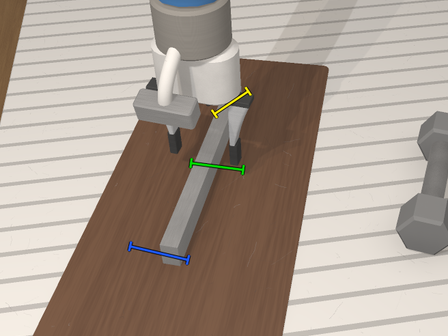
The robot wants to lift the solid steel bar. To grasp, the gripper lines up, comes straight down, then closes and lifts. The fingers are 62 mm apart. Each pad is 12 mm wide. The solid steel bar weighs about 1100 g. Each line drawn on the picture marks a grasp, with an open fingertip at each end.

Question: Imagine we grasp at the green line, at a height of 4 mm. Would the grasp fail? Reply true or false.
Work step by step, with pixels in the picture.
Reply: Open fingertips: (191, 163) and (243, 169)
Way in: clear.
The fingers overlap it by 24 mm from their tips.
Width at the pads: 18 mm
Once gripped, the pads press on it head-on.
Weight: about 1100 g
Center of mass: (206, 164), 10 mm horizontally from the middle of where it's gripped
The pads can hold that.
Answer: false
